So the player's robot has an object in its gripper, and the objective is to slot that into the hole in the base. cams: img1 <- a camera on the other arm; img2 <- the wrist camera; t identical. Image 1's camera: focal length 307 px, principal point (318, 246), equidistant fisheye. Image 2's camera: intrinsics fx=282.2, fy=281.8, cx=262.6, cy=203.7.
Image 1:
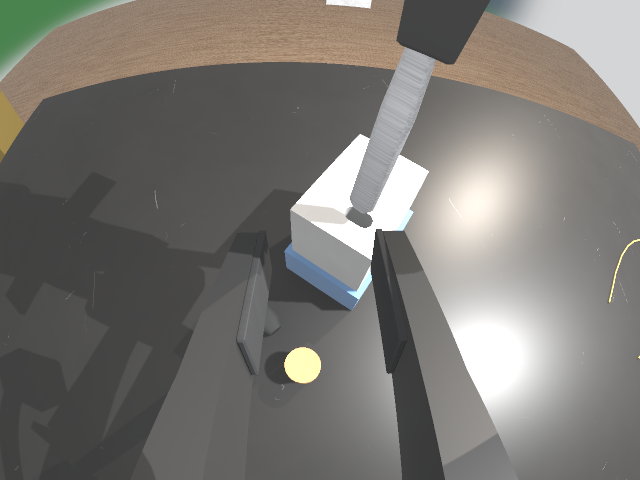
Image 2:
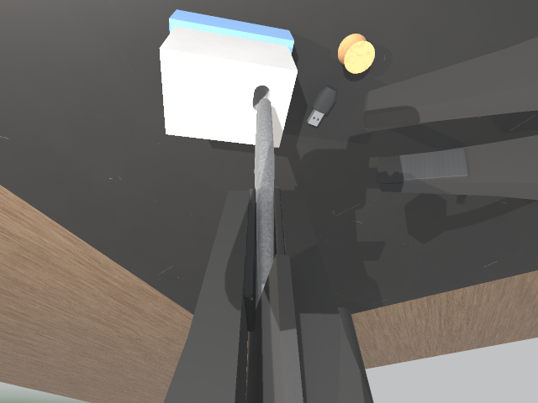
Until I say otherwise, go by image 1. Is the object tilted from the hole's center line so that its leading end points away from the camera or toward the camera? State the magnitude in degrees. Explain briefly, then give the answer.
If it were straight, the object would be seen about 35° from end-on
It's seen about 38° from end-on
Its back end leans 38 - 35 = 3° away from the camera, so its leading end points toward the camera
Final answer: Toward, 3°
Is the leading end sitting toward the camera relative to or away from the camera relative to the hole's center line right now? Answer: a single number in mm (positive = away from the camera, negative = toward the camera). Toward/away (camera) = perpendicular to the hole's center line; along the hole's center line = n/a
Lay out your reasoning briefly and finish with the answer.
Image 1: leading end at (359, 207), hole at (358, 217)
Image 2: leading end at (263, 106), hole at (261, 98)
Let g be the gap along the axis, d the offset away from image 1's camera, and s the offset to the right in image 1
s ≈ -0.7 mm
In image 1 it looks 3.9 mm out along the axis: 0.56 g + 0.83 d = 3.9
In image 2 it looks 0.7 mm across the axis (right is positive): -1.0 d - 0.01 s = 0.7
Solving: g = 8.0 mm, d = -0.7 mm
Final answer: -0.7
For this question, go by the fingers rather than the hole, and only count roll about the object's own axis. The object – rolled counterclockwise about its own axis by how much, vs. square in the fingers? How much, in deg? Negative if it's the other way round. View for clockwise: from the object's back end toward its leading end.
-12
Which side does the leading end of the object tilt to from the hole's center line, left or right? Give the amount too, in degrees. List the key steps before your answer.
Leading end at (359, 207)
50 mm back along its center line: (395, 119)
If it were straight, that would be at (385, 119)
The difference has a component of 9.9 px right
At about 3.2 px/mm, that's 9.9 / 3.2 = 3.1 mm
Its back end leans asin(3.1 / 50) = 4° that way, so its leading end points left
Final answer: Left, 4°
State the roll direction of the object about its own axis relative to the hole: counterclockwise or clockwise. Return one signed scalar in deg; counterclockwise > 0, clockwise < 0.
-2
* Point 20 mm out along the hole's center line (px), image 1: (366, 191)
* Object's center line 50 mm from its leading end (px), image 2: (264, 159)
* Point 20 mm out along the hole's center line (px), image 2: (263, 116)
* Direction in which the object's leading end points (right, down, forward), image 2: [0.00, -0.65, 0.76]
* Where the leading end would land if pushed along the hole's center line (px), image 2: (262, 99)
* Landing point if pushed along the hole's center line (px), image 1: (356, 217)
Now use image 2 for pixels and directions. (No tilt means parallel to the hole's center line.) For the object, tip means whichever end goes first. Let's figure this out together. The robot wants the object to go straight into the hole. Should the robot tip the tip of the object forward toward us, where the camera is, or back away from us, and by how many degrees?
Forward toward us, 4 degrees.
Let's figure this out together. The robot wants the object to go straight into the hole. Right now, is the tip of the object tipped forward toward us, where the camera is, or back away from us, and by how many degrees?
Back away from us, 4 degrees.
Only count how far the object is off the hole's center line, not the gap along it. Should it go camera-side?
Yes.
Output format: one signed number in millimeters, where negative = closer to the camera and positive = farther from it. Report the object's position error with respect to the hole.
0.7
